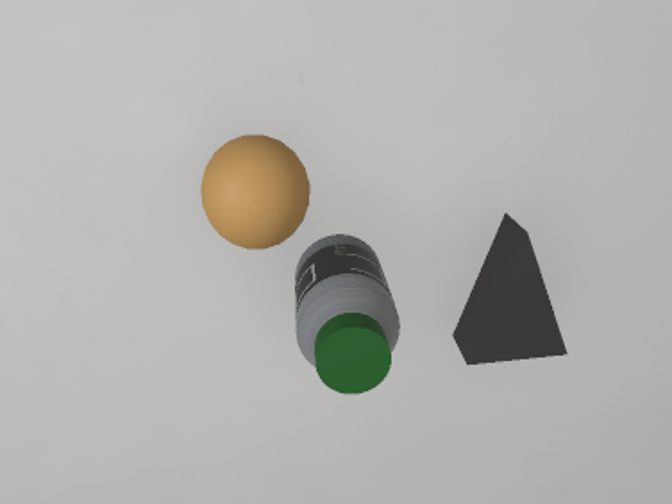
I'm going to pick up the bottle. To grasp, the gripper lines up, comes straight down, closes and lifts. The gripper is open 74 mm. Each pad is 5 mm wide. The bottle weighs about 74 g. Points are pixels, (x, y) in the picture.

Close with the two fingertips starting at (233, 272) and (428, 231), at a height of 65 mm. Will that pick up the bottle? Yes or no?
No
